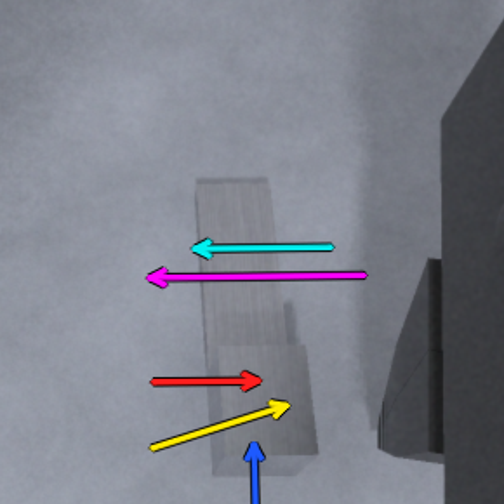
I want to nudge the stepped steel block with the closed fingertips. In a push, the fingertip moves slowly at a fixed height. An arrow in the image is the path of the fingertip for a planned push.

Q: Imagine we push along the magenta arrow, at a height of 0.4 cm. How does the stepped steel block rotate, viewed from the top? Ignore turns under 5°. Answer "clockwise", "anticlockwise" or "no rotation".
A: anticlockwise
